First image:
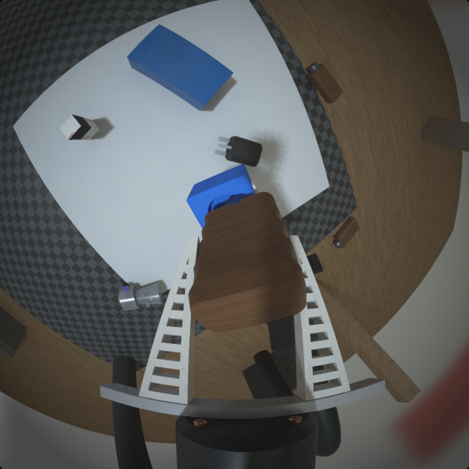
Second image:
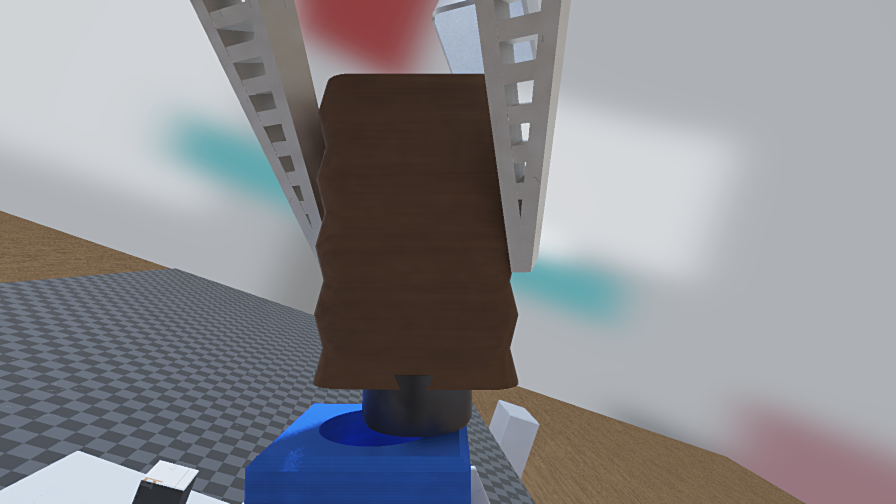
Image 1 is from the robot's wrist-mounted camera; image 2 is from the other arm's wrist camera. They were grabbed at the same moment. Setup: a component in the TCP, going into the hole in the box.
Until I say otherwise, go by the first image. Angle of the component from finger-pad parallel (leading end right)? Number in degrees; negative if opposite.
0

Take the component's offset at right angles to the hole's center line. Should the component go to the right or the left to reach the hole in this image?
The left

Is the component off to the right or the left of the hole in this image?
The right

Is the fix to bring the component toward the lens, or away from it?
Away from the lens, 2.3 mm.
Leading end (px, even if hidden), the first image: [241, 211]
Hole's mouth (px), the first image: [228, 212]
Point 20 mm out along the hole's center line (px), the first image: [227, 228]
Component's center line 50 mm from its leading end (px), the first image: [245, 260]
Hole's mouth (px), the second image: [378, 424]
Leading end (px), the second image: [417, 418]
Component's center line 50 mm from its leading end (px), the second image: [419, 209]
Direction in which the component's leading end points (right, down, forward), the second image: [0.00, 1.00, -0.05]
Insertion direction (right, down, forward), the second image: [0.00, 1.00, -0.06]
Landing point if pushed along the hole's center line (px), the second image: [417, 426]
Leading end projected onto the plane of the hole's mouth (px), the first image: [241, 209]
